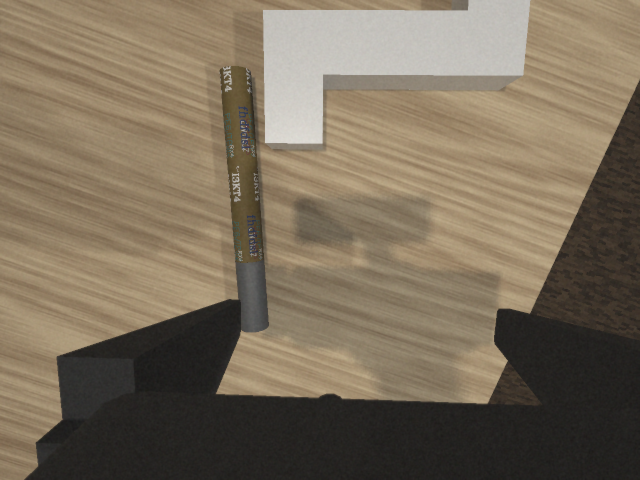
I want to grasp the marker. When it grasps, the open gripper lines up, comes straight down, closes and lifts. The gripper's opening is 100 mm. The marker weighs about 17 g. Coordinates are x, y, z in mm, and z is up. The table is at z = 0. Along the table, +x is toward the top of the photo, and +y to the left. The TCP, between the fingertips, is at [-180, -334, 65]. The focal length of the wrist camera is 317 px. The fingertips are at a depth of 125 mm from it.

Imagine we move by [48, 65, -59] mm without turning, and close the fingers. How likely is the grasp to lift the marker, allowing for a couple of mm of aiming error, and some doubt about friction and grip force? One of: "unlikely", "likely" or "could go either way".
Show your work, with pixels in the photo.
Open fingertips: [149, 193] and [328, 199]
Their height above the table: 6 mm
Way in: clear.
The fingers overlap it by 10 mm from their tips.
Width at the pads: 16 mm
Once gripped, the pads press on it head-on.
Weight: about 17 g
Center of mass: [245, 207], 6 mm horizontally from the middle of where it's gripped
The pads can hold that.
Answer: likely

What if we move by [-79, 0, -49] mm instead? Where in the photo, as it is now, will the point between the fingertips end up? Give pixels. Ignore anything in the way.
[353, 417]

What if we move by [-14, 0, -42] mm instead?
[356, 314]

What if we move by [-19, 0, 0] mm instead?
[366, 366]

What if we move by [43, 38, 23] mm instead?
[254, 214]
